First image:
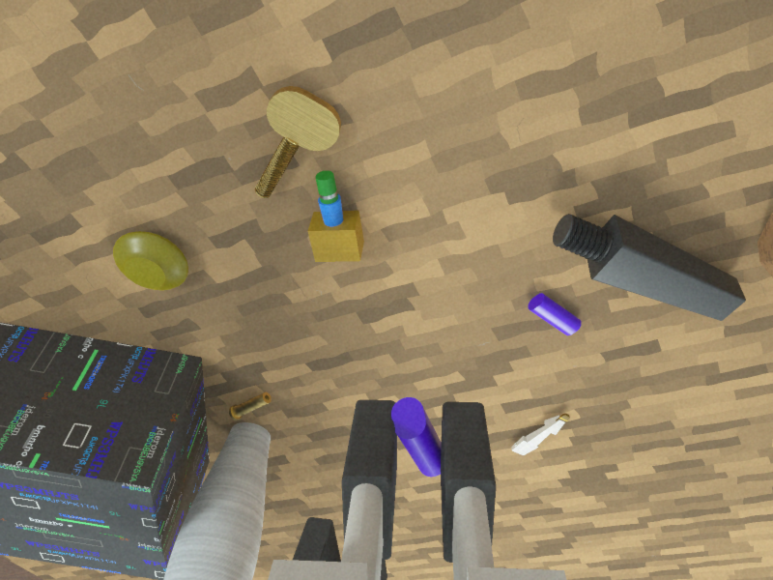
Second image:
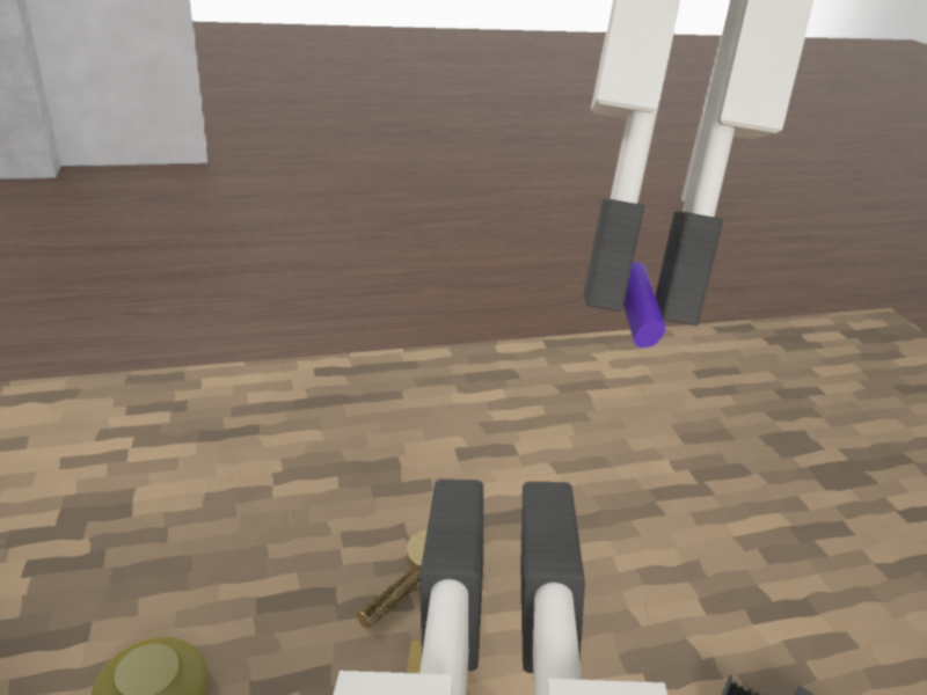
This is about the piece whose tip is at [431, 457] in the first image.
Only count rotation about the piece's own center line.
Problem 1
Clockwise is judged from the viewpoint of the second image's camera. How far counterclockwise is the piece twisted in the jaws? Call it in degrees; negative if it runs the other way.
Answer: -12
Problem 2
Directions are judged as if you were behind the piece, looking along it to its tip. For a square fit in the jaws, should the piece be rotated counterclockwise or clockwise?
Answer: clockwise
